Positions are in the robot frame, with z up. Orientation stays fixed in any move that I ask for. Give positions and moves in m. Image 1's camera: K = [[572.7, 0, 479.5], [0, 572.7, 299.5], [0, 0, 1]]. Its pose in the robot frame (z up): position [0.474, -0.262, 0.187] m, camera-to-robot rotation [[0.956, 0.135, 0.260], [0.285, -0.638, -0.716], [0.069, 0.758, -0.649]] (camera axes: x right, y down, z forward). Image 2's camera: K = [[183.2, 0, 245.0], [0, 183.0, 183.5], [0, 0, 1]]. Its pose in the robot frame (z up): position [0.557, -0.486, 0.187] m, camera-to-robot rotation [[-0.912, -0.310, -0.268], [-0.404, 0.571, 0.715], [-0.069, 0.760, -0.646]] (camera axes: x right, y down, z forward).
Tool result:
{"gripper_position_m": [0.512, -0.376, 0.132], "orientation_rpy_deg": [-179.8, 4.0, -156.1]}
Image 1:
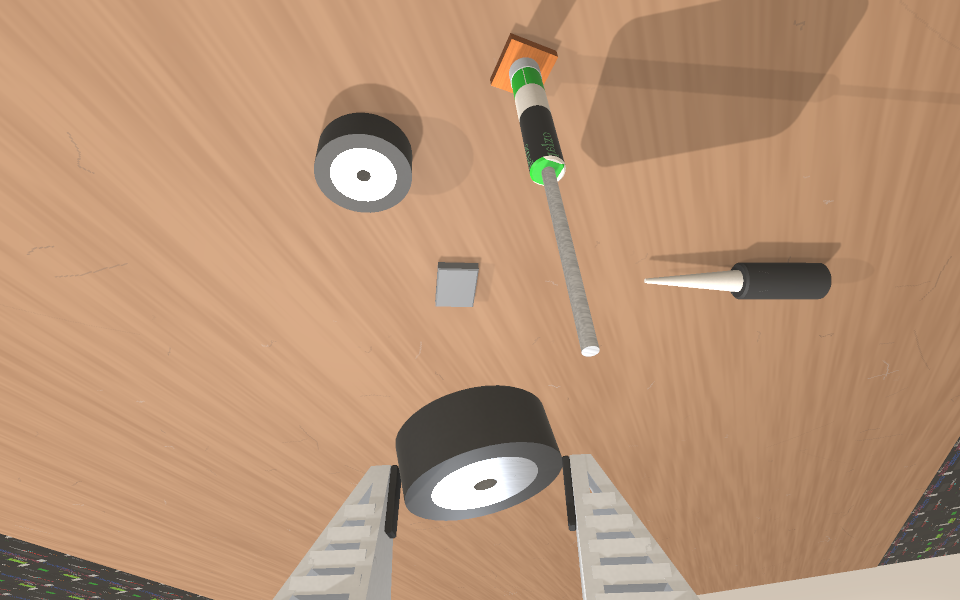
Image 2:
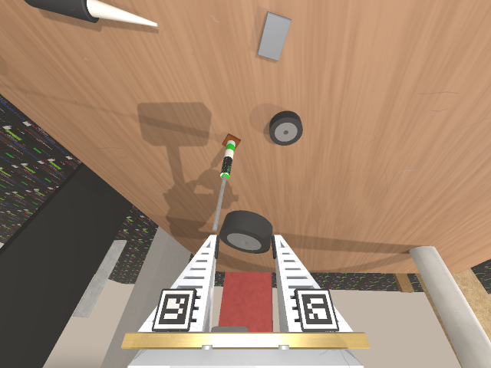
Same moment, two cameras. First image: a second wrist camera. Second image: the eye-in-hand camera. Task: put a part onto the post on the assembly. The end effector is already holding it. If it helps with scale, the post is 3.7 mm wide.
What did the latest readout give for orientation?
[-179.8, 4.0, -156.1]
